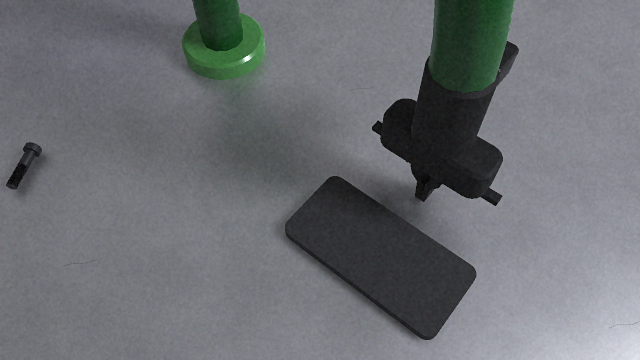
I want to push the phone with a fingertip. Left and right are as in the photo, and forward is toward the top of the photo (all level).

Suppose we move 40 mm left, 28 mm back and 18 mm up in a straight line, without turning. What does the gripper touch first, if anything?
Nothing
